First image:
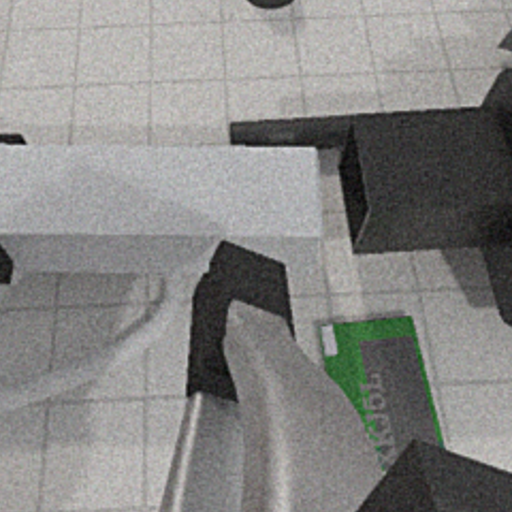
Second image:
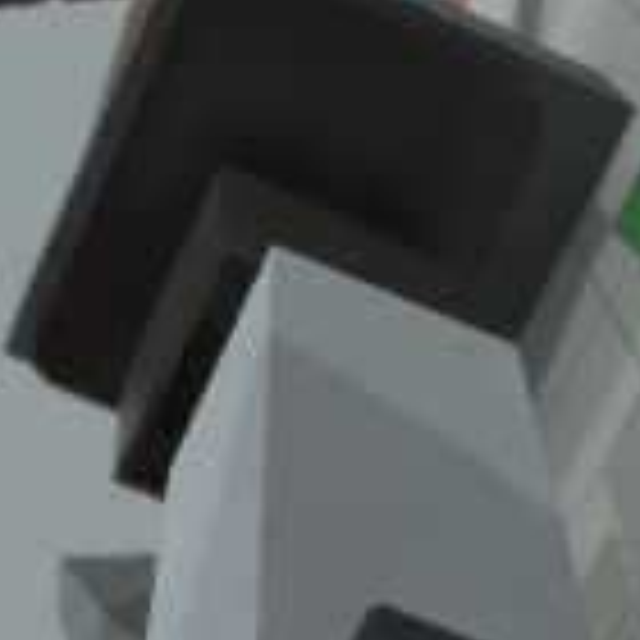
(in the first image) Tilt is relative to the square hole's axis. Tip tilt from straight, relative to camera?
2.0° toward the camera.
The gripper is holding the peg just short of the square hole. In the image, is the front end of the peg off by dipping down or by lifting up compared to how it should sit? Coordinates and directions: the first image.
down
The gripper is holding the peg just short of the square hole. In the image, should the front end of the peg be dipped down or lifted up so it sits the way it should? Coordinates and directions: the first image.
up
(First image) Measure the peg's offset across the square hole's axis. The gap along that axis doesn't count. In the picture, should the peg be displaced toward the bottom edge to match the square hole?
No
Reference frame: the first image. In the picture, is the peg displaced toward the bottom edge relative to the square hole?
Yes
